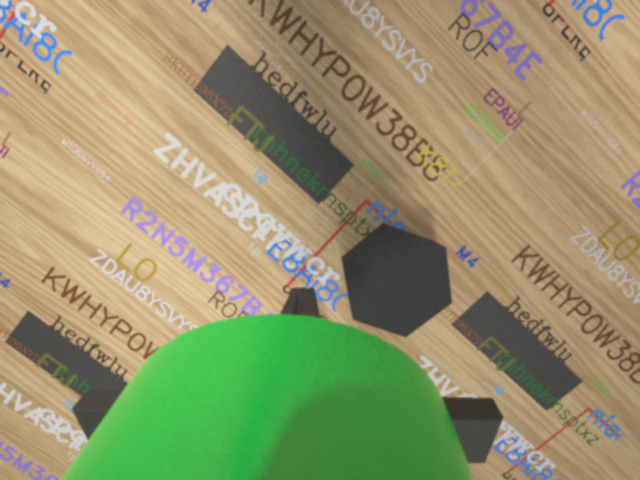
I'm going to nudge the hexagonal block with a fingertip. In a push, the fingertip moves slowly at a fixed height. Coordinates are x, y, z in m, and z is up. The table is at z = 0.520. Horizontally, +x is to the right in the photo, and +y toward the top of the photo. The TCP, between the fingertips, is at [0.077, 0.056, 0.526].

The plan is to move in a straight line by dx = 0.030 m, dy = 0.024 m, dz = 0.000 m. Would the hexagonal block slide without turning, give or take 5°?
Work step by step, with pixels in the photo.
The push goes from [303, 293] to [374, 240].
In the photo, it goes mostly right.
The center of mass is at [394, 279].
The push's line passes above the center of mass.
Pushing right, above the center of mass, turns it clockwise.
Answer: No.
